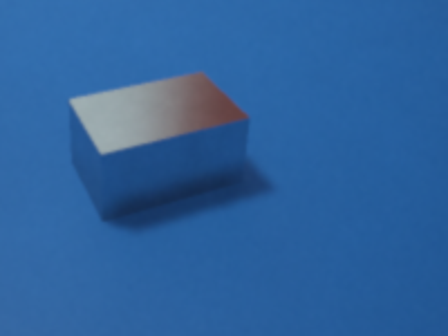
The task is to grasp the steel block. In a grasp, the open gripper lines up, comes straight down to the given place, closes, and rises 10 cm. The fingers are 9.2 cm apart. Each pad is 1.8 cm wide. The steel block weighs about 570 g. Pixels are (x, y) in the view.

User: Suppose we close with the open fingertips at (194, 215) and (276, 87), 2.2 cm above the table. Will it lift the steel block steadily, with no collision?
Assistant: No.
